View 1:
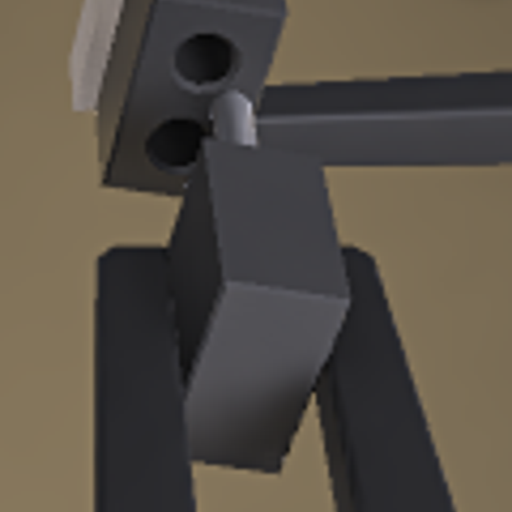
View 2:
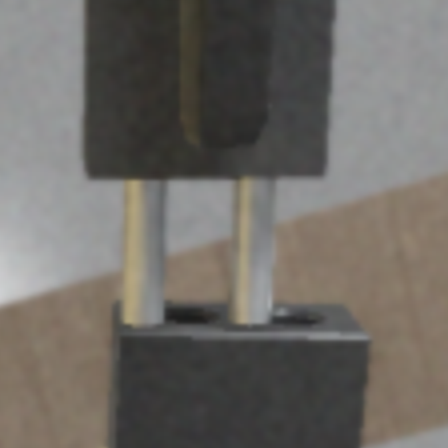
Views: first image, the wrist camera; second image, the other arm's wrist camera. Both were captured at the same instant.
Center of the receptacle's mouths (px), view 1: (192, 105)
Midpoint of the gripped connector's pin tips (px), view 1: (217, 148)
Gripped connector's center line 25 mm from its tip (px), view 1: (248, 353)
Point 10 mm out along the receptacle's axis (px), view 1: (203, 176)
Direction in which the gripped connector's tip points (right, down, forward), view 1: [0.01, -0.64, 0.76]
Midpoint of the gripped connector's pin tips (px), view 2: (195, 320)
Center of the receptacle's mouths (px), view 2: (237, 316)
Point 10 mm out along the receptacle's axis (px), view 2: (246, 184)
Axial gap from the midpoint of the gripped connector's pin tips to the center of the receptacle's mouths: 0.3 mm
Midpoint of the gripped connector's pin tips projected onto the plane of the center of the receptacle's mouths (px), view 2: (195, 324)
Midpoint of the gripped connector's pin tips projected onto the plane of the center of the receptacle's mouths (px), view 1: (217, 146)

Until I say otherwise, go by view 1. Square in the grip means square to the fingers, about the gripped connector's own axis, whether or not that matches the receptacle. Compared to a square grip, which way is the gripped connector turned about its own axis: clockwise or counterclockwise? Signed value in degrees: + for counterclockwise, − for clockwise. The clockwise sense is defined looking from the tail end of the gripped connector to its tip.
-11

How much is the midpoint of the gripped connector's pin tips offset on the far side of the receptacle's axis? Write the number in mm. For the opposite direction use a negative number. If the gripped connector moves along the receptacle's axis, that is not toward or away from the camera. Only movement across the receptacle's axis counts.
4.4

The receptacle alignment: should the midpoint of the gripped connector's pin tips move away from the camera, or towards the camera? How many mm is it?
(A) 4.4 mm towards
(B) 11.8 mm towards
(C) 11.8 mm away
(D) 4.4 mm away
A

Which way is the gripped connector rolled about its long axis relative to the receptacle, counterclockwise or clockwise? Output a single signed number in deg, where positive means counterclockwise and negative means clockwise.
-1

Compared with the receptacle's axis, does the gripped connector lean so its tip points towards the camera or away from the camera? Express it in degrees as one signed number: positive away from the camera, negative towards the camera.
-2

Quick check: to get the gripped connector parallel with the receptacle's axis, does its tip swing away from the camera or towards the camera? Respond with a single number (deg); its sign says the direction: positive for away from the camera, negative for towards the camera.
2

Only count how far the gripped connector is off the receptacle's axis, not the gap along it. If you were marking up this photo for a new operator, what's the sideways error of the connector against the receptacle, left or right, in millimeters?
Right, 1.4 mm

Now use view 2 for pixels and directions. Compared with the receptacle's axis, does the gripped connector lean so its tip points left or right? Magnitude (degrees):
Right, 2°
